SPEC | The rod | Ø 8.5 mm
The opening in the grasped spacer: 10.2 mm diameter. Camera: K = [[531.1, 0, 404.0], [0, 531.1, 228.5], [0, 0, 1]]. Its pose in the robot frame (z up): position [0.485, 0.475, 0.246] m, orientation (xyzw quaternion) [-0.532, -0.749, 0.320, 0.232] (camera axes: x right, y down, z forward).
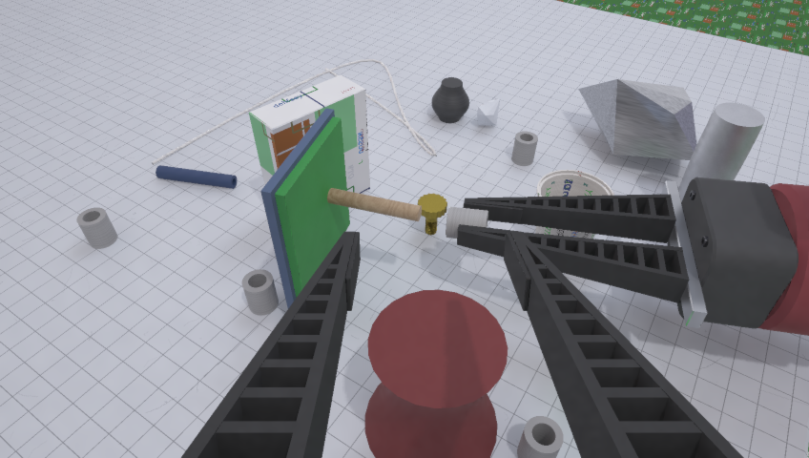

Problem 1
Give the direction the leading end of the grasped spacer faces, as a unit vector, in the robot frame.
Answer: [0.11, -0.99, -0.06]
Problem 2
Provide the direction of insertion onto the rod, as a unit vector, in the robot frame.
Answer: [0.04, -1.00, 0.00]
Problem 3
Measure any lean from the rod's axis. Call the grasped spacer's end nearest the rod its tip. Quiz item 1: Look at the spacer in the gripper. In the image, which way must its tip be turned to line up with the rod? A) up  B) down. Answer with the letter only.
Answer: A
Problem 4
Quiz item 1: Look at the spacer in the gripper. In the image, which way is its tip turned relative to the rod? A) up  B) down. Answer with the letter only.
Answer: B
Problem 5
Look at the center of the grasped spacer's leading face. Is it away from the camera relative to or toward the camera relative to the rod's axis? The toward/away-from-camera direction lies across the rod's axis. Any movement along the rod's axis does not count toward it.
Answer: away
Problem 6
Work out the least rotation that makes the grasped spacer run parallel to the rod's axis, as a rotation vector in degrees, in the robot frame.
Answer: [-3, 0, -4]
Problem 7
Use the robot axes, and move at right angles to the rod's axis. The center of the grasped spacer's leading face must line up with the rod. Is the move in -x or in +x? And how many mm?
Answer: +x, 9.6 mm
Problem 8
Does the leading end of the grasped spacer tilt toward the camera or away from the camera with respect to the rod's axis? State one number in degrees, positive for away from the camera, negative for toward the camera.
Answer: -1
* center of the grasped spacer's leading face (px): [448, 222]
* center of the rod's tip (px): [419, 213]
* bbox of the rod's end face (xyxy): [417, 205, 421, 221]
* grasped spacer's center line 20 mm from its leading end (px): [484, 226]
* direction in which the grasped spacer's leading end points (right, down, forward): [-0.97, -0.12, 0.20]
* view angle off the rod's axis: 79°
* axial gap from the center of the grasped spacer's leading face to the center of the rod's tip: 13.8 mm
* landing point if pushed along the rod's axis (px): [423, 217]
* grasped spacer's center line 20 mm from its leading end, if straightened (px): [484, 229]
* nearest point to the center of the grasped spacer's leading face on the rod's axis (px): [445, 219]
